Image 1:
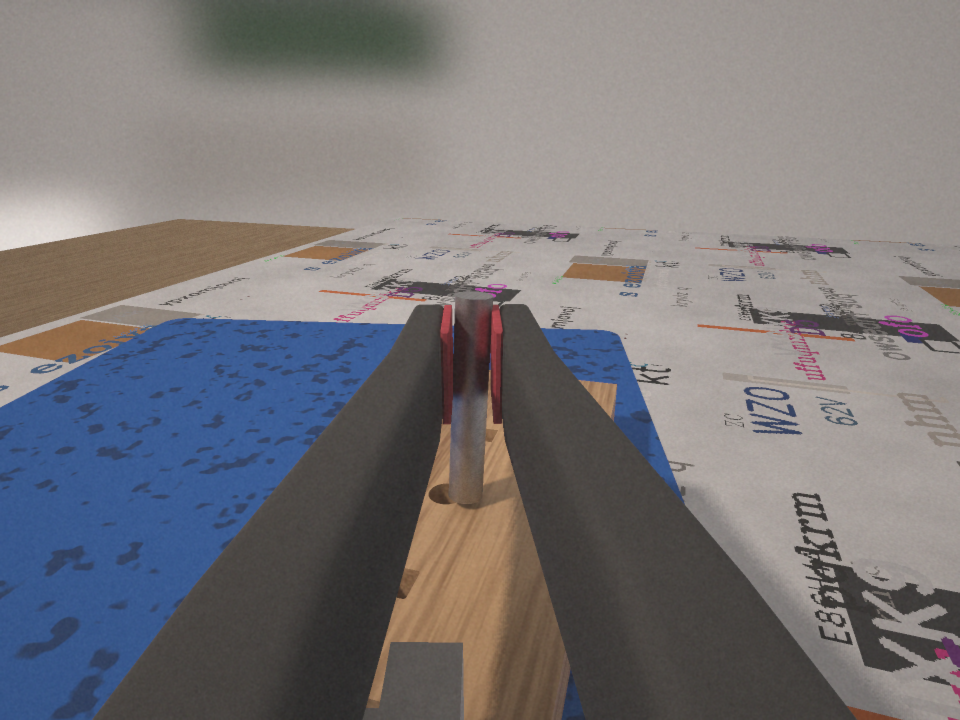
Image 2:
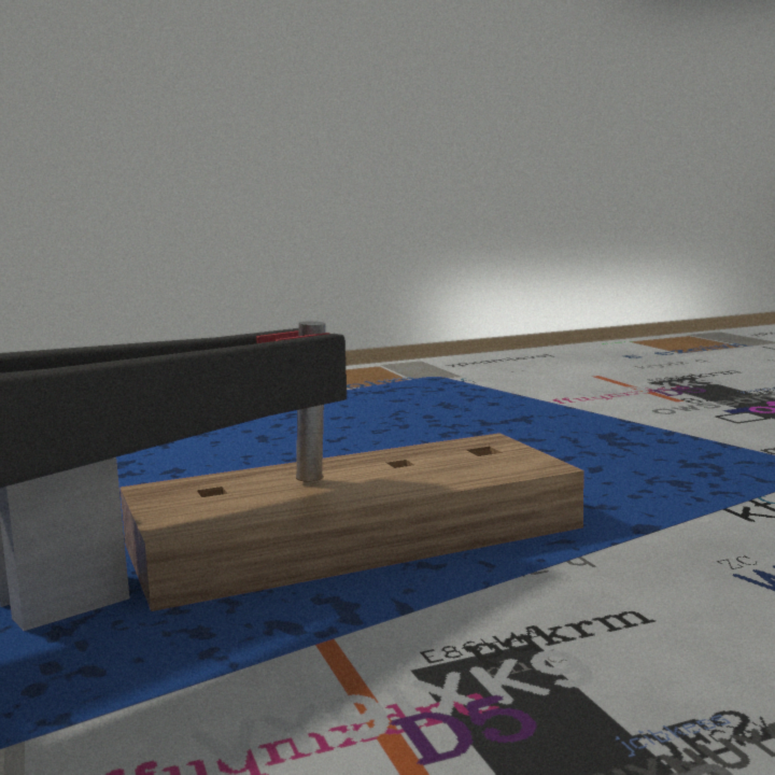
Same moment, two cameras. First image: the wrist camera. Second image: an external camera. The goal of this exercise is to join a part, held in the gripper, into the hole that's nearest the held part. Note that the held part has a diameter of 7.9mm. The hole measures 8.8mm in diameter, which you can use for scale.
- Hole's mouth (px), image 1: (446, 493)

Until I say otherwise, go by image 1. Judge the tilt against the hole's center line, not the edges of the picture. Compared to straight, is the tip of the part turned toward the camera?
Yes

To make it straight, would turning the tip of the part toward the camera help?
No
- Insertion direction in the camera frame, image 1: [0.00, 0.93, 0.36]

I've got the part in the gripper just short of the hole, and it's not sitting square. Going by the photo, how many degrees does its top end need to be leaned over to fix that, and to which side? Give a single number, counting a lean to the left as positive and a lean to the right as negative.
3°

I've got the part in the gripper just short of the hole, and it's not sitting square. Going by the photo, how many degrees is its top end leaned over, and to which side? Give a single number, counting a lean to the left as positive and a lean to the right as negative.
-3°
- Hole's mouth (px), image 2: (310, 477)
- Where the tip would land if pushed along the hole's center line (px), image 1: (465, 501)
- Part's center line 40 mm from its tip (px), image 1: (472, 328)
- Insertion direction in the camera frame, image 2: [0.03, 0.98, 0.20]
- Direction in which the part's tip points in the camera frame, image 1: [-0.05, 0.95, 0.32]

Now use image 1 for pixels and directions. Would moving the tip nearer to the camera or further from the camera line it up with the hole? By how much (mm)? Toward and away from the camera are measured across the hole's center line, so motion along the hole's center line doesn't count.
Further, 3 mm

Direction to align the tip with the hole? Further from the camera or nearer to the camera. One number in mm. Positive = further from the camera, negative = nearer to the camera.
3
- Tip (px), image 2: (309, 476)
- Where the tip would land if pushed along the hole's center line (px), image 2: (309, 482)

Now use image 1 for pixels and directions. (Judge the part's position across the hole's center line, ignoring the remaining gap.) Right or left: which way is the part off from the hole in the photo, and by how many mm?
Right, 4 mm

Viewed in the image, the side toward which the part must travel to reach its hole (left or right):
Left
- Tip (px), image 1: (465, 494)
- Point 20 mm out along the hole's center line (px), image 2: (306, 414)

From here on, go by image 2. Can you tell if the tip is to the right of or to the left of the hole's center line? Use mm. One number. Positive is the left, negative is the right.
0
